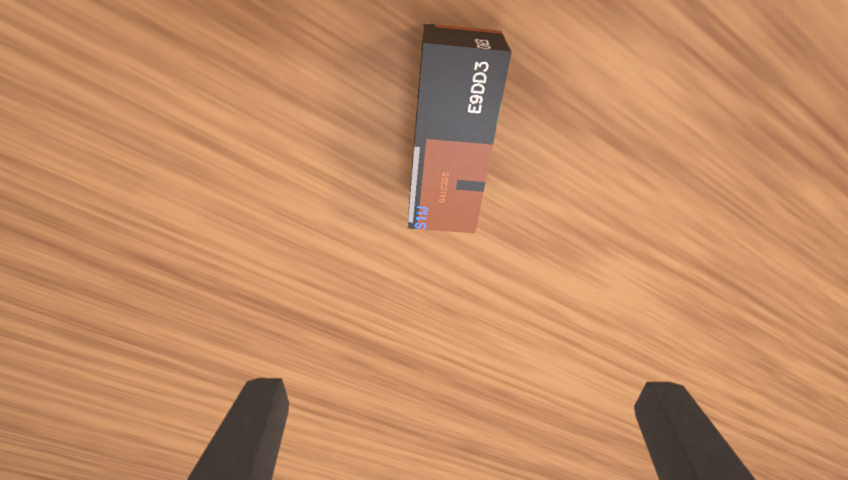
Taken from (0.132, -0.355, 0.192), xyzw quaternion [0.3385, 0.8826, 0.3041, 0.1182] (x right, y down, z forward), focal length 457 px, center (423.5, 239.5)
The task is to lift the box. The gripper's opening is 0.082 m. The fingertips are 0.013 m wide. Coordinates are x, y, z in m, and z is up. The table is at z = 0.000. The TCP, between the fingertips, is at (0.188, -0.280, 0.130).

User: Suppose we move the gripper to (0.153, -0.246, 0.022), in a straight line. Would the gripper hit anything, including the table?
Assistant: Yes

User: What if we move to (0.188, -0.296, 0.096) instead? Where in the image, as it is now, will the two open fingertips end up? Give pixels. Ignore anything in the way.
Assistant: (268, 257) and (567, 260)

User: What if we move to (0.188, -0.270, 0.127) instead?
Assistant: (321, 396) and (653, 399)
